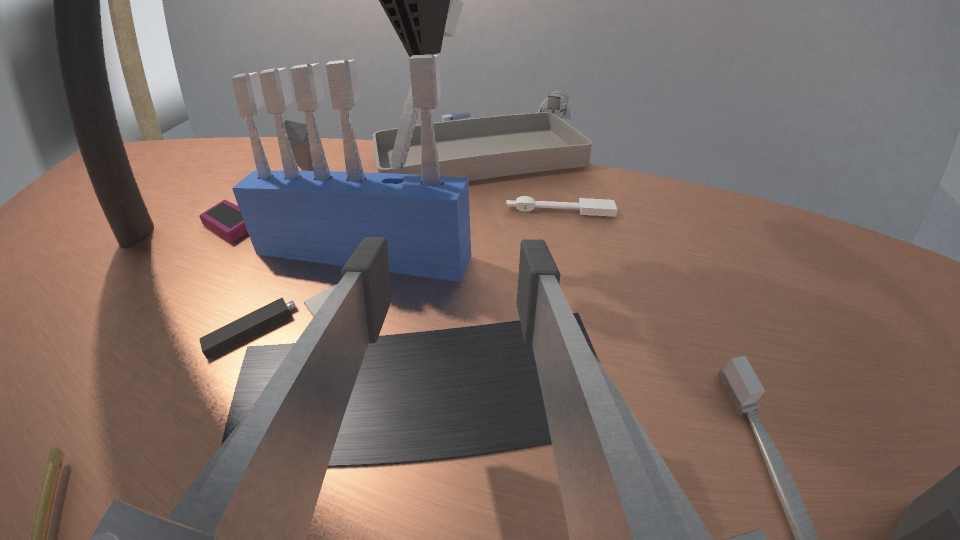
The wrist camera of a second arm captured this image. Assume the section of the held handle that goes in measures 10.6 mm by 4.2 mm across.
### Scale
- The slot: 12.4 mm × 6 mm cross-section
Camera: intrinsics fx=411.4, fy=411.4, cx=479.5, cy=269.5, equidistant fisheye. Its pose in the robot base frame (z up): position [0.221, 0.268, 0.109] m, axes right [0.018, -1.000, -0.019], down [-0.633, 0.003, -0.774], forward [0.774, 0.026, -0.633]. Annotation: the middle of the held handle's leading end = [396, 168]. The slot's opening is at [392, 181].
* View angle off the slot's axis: 64.2 degrees
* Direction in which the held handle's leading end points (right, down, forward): [-0.26, 0.93, 0.25]
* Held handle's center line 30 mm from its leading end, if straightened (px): [389, 115]
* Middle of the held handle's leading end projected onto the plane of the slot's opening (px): [397, 178]
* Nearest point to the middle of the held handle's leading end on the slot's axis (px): [391, 171]
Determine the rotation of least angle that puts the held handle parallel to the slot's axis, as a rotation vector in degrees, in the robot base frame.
[-16, -24, 0]
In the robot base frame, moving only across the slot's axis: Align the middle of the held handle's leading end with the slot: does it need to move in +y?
Yes
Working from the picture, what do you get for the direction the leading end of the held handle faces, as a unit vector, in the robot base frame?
[-0.40, 0.27, -0.88]
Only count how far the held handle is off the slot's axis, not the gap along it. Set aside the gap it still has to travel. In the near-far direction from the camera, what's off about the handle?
It's too far from the camera.
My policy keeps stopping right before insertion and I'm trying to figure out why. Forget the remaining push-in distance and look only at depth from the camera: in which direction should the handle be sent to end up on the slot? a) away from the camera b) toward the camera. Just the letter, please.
b
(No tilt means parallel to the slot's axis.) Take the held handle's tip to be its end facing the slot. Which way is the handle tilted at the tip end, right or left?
Left
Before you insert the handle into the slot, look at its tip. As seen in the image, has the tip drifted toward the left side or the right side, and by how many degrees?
The left side, 21.0 degrees
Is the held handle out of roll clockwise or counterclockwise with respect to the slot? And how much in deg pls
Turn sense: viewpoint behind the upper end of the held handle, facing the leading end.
Clockwise, 29.9 degrees
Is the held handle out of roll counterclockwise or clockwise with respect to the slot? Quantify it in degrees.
Clockwise, 29.9 degrees
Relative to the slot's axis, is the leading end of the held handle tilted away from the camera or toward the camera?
Toward
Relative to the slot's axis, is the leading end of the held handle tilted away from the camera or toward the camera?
Toward
